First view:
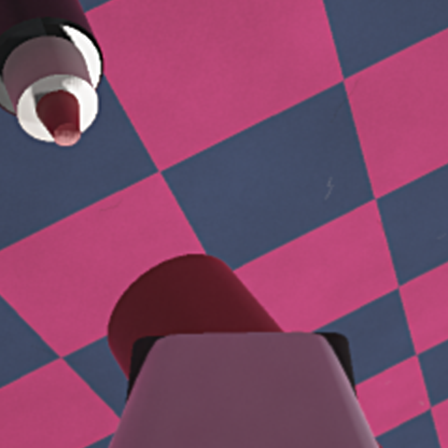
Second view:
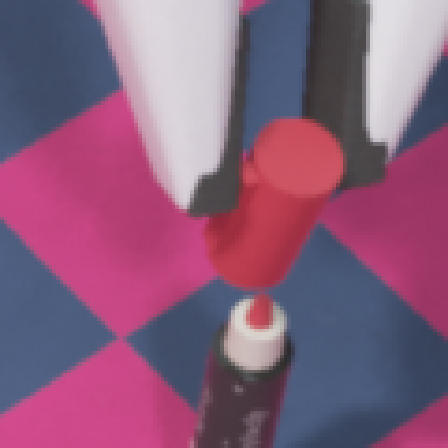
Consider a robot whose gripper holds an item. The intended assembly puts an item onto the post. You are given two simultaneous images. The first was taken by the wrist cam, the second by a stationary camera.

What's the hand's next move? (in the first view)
Tilt the item's back end 10° left and 4° farther from the camera, pivoting on its leading end. Move the item 3.8 mm left and 8.6 mm closer to the camera. Then slide it straight on.
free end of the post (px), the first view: [67, 134]
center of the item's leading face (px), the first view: [173, 311]
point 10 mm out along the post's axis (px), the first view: [86, 190]
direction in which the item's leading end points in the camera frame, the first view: [-0.49, -0.49, 0.72]
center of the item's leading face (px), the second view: [248, 253]
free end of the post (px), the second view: [262, 300]
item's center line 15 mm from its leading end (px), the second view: [274, 204]
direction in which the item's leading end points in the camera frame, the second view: [-0.13, 0.44, 0.89]
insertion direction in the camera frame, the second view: [0.01, 0.56, 0.83]
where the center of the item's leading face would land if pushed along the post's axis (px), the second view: [232, 334]
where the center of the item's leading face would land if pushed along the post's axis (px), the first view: [119, 177]
